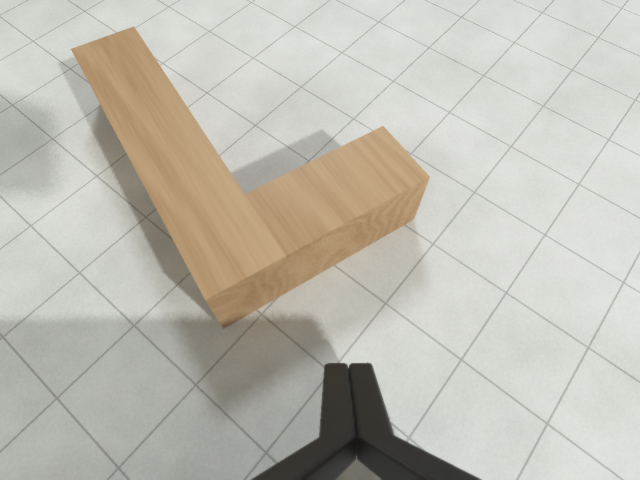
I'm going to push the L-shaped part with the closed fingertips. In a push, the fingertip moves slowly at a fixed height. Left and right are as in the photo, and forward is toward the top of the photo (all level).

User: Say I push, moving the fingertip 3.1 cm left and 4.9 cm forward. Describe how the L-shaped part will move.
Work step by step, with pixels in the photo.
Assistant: The push goes from [348, 375] to [258, 237].
In the photo, it goes mostly up.
The center of mass is at [222, 176].
The push's line passes through the center of mass.
Pushing up, through the center of mass, slides it with almost no turn.
Answer: It slides along with almost no turn.

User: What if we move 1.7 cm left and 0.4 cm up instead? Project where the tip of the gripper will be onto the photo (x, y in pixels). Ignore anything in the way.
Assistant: [292, 372]

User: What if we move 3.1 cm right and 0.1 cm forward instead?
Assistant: [445, 372]

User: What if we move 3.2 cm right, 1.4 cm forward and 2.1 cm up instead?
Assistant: [463, 308]
